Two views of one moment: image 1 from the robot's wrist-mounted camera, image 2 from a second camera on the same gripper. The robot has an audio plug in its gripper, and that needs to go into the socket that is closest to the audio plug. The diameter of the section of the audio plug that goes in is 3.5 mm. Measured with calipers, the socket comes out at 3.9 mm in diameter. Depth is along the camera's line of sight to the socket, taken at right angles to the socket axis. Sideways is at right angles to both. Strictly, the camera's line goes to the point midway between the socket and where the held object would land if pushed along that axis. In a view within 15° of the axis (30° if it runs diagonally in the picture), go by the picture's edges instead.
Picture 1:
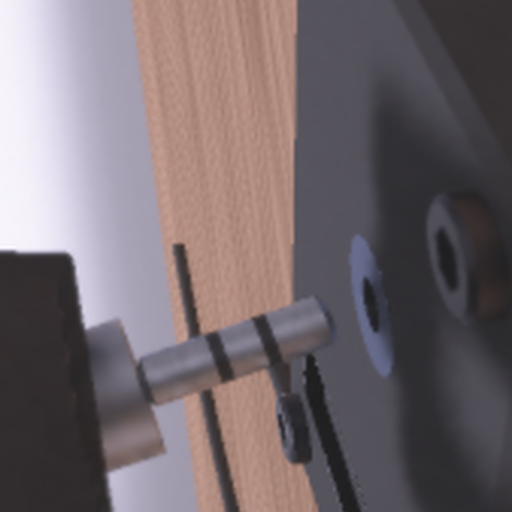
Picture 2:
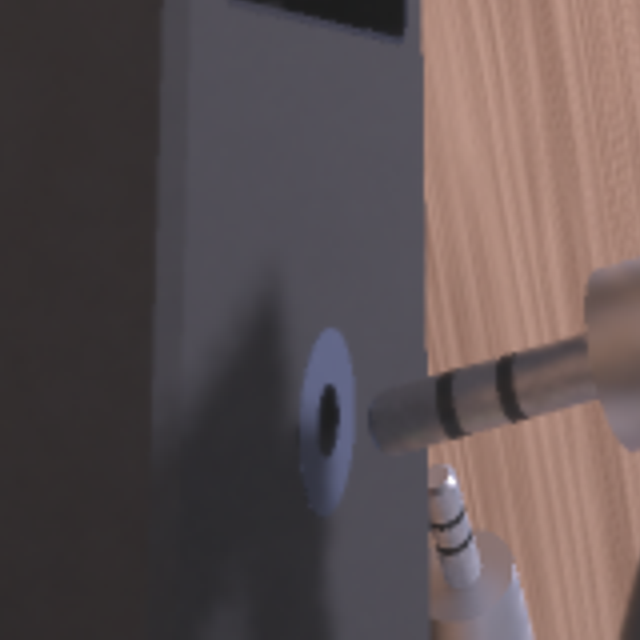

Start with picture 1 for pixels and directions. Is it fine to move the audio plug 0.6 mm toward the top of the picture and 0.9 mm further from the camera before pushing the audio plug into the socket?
Not yet. Tilt the audio plug's back end 12° toward the top of the picture and 5° nearer to the camera, pivoting on its tip. Then make that move, and slide it straight in.
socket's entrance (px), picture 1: (371, 304)
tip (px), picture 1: (330, 318)
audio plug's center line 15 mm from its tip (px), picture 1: (128, 388)
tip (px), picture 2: (377, 425)
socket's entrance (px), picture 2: (327, 420)
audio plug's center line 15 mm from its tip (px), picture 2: (633, 354)
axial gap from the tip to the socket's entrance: 3.1 mm
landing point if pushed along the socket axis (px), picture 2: (322, 429)
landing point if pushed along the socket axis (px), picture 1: (375, 312)
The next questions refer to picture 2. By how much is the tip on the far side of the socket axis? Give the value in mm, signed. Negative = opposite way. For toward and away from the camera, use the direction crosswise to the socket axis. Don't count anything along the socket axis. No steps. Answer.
-1.0
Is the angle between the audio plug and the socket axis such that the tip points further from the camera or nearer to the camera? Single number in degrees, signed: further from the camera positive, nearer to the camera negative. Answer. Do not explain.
7
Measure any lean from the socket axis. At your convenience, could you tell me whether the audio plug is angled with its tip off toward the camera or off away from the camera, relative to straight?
Away
